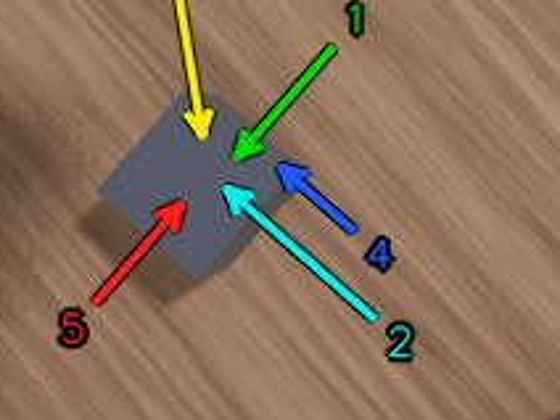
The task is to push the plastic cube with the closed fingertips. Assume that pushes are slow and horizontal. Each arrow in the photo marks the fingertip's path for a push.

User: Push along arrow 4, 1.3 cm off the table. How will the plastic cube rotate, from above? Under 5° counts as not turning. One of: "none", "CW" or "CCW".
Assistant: CCW
